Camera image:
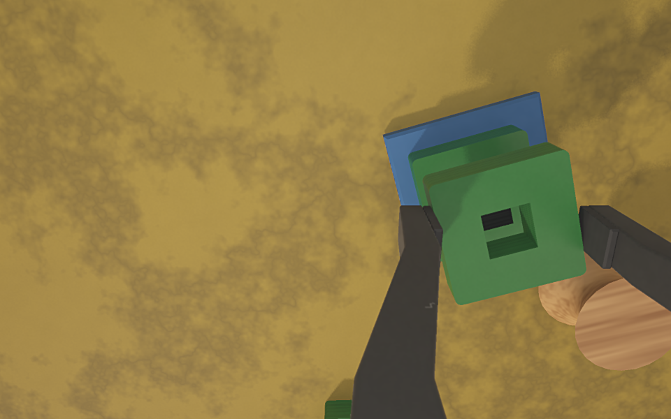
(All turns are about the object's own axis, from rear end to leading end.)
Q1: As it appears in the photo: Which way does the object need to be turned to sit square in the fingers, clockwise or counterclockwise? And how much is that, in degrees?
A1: 16° clockwise
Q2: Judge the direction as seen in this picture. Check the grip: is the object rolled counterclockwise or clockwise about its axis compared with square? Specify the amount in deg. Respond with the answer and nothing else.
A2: 16° counterclockwise
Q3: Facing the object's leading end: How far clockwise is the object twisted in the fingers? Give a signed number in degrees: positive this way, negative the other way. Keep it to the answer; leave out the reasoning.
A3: +16
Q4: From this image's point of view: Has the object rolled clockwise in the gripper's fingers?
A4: No
